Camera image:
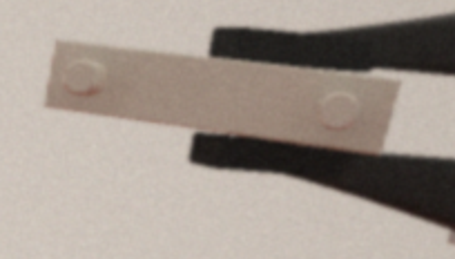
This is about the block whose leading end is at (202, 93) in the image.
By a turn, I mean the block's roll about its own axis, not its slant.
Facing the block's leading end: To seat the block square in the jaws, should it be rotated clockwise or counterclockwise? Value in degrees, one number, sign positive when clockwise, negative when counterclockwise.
-2
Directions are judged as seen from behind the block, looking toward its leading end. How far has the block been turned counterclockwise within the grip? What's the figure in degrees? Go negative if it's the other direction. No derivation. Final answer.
2
